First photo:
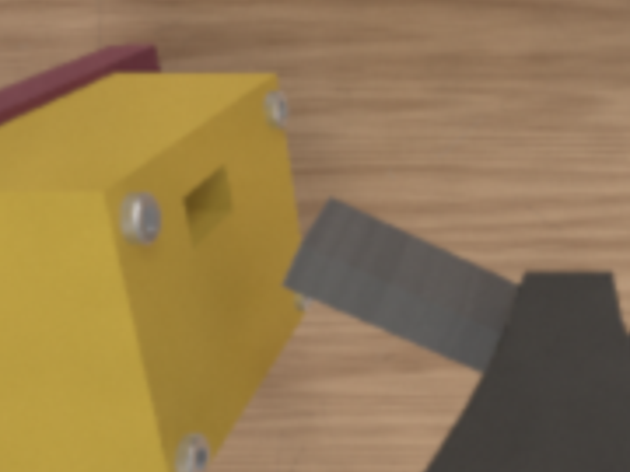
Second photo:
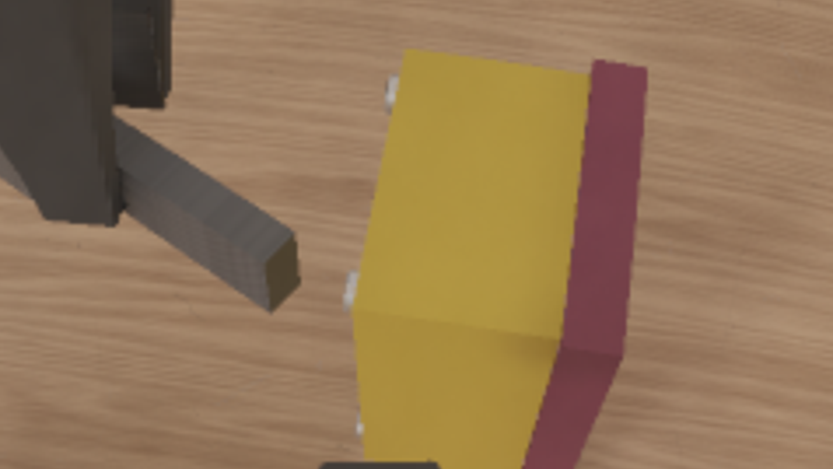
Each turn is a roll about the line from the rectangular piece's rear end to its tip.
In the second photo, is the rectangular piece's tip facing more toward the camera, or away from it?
Toward
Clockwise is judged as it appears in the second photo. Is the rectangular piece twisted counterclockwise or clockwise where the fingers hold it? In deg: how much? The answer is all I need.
6.1° counterclockwise
